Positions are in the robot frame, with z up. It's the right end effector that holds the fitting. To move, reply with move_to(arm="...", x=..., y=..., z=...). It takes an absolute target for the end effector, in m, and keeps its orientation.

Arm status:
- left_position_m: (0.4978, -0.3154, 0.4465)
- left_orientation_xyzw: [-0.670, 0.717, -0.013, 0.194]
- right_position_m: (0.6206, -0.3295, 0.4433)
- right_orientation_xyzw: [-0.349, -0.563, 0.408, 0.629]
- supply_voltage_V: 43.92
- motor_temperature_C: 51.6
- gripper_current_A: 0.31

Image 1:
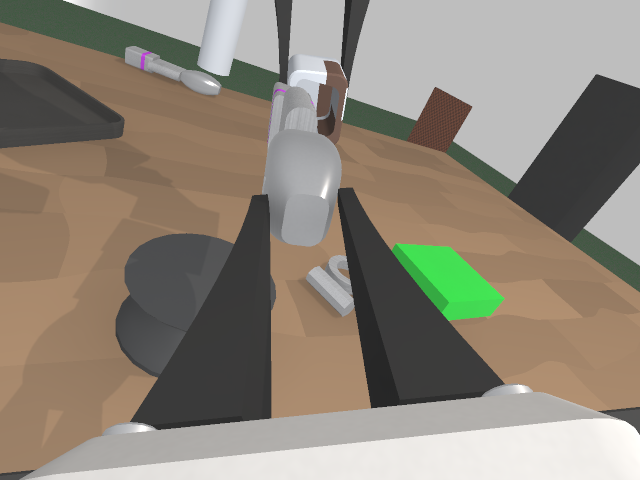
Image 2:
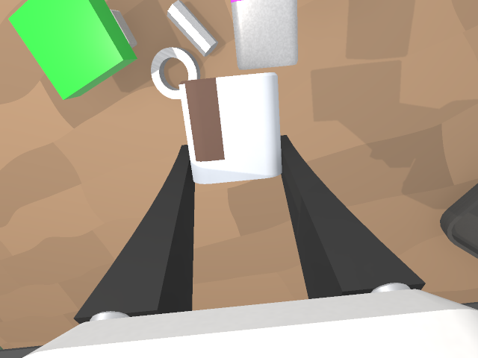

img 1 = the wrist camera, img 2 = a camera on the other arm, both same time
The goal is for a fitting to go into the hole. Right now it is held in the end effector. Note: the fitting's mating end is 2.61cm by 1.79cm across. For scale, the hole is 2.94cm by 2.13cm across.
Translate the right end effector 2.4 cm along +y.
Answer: move_to(arm="right", x=0.6206, y=-0.3055, z=0.4433)
